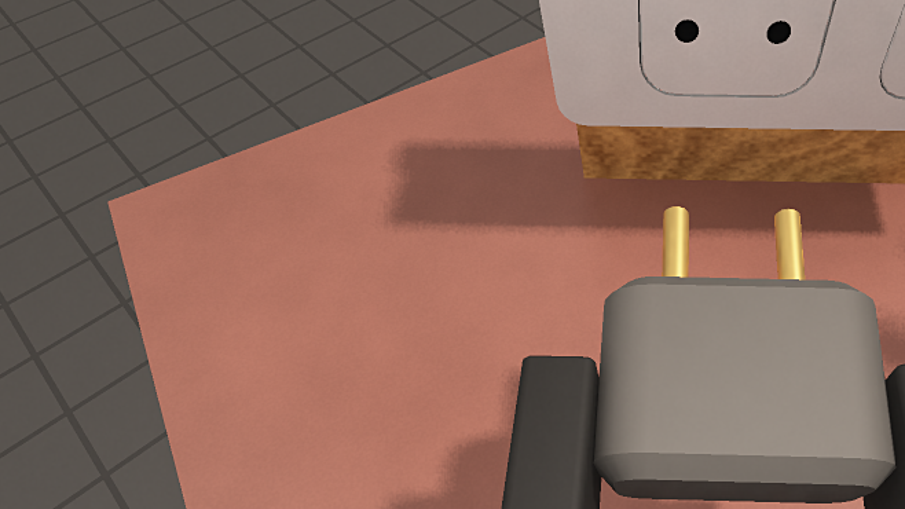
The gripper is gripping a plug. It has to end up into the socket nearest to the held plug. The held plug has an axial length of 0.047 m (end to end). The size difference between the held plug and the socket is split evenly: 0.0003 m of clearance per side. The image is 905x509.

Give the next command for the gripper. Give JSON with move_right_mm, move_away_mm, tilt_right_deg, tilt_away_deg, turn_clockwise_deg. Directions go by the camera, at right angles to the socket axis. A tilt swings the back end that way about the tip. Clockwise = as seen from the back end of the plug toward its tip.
{"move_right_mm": 2.3, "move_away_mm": -2.6, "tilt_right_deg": 1, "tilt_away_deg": -7, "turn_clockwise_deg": 0}
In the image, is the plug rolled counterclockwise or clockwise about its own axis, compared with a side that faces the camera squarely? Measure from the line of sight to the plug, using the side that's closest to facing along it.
Clockwise
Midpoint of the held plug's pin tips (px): (731, 213)
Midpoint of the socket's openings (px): (732, 32)
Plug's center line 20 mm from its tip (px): (734, 318)
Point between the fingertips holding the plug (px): (735, 390)
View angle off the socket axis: 33°
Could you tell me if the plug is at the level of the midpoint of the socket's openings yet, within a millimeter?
No
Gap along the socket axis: 46.8 mm
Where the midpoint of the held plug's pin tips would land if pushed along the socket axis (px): (722, 45)
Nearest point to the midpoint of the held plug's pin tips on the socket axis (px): (744, 201)
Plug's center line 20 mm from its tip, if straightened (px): (736, 311)
